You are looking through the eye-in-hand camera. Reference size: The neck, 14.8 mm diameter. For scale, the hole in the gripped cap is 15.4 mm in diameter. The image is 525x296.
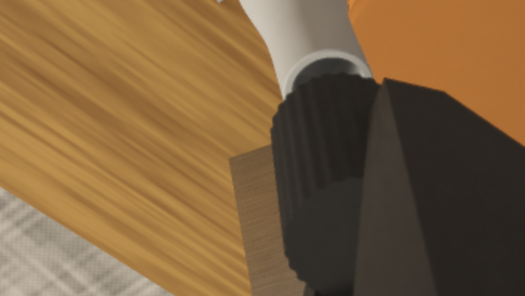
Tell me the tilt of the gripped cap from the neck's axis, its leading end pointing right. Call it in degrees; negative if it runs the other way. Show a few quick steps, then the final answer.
Leading end at (338, 130)
20 mm back along its center line: (357, 216)
If it were straight, that would be at (368, 217)
The difference has a component of 10.1 px left
At about 7.6 px/mm, that's 10.1 / 7.6 = 1.3 mm
Its back end leans asin(1.3 / 20) = 4° that way, so its leading end points right
So: 4
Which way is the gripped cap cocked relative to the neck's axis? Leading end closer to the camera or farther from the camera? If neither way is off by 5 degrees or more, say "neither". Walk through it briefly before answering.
Leading end at (338, 130)
20 mm back along its center line: (357, 216)
If it were straight, that would be at (368, 217)
The difference has a component of 3.9 px closer to the camera
At about 5.88 px/mm, that's 3.9 / 5.88 = 0.7 mm
Its back end leans asin(0.7 / 20) = 2° that way, so its leading end points farther from the camera
So: neither
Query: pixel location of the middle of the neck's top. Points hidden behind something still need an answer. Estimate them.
(328, 89)
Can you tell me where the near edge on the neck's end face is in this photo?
(315, 52)
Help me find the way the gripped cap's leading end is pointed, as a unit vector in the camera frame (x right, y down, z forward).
[0.00, -0.45, 0.90]
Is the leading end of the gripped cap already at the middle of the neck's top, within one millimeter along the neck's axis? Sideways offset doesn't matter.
No
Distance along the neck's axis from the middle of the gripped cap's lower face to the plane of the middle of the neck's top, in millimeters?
11.6 mm
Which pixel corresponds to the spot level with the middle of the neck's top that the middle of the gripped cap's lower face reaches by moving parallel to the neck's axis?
(323, 89)
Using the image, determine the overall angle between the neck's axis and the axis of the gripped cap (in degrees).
4
